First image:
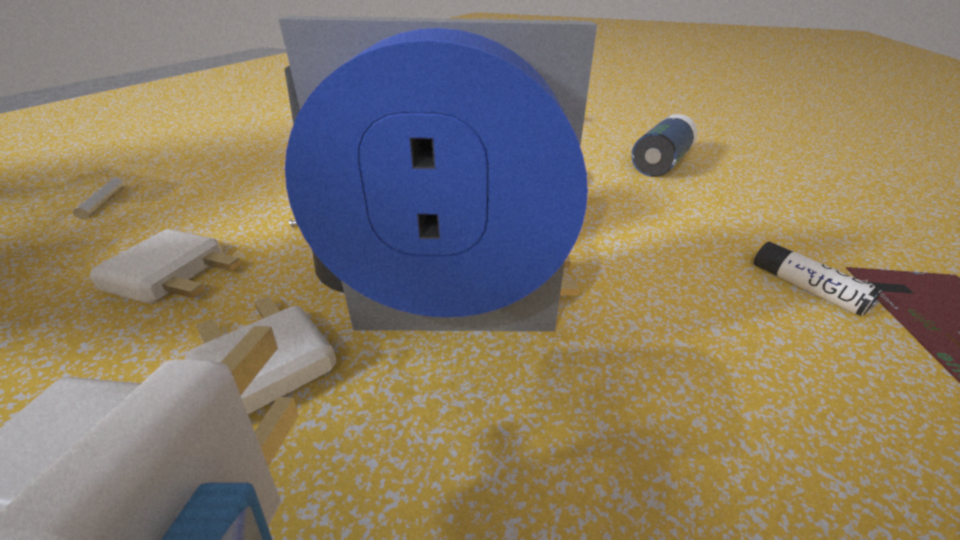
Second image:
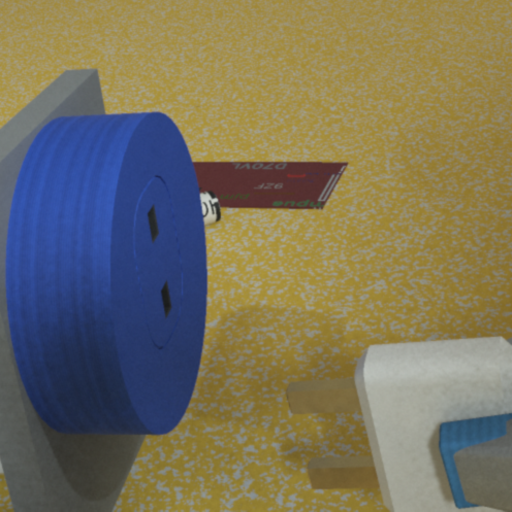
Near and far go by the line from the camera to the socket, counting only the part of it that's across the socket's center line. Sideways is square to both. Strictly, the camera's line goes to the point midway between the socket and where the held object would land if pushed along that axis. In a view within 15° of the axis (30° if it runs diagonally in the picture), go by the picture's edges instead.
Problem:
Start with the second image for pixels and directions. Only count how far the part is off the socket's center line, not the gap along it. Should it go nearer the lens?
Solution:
No
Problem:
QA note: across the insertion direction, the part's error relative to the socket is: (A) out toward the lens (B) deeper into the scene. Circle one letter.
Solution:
A
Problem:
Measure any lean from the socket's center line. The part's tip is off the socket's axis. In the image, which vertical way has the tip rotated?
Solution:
Down
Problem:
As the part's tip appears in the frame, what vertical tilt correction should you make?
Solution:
Tip tilted up
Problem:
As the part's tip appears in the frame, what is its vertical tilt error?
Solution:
Tip tilted down
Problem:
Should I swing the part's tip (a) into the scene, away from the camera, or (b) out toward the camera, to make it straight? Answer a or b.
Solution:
b
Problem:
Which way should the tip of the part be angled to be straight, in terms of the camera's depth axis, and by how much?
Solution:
Toward the camera, 7.2°
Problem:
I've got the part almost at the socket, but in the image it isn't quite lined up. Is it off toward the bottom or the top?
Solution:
bottom
